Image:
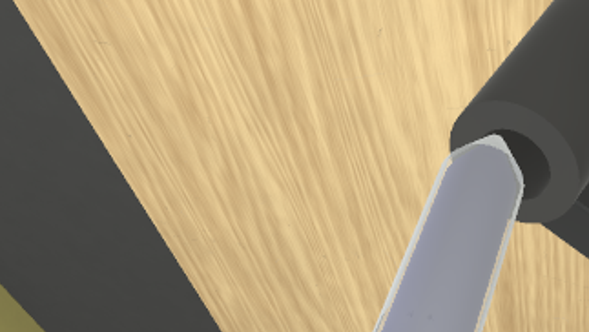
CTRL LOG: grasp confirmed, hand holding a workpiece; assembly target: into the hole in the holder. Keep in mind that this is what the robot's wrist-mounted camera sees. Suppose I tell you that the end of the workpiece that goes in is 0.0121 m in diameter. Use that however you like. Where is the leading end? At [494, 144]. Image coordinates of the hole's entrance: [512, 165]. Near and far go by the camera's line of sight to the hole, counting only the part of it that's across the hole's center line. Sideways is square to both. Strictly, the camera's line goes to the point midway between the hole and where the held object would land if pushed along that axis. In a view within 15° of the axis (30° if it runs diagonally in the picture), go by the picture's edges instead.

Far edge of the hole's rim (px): [494, 188]
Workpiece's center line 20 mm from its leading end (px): [467, 221]
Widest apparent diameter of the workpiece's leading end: 21 px
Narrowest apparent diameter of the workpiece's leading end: 19 px
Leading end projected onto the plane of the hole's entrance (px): [512, 121]
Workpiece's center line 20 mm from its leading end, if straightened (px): [426, 231]

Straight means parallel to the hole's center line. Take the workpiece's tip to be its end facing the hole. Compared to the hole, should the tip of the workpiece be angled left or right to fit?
Right.

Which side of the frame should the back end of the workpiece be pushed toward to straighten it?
Left

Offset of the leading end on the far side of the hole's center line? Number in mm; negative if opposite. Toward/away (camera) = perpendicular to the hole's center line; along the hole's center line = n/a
-7

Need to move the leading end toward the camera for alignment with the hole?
No

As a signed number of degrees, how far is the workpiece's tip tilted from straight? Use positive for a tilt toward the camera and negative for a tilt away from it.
-17°

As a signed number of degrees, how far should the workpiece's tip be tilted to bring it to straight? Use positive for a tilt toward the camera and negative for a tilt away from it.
+17°
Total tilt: 19 degrees
